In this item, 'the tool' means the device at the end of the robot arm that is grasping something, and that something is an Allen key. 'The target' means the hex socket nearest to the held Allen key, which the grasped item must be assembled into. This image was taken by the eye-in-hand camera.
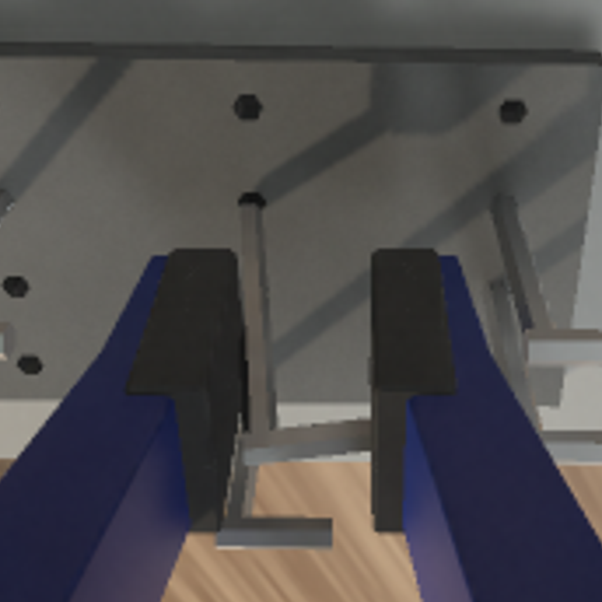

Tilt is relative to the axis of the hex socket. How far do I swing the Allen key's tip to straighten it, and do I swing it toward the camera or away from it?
15°, away from the camera
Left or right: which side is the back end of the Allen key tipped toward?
Right
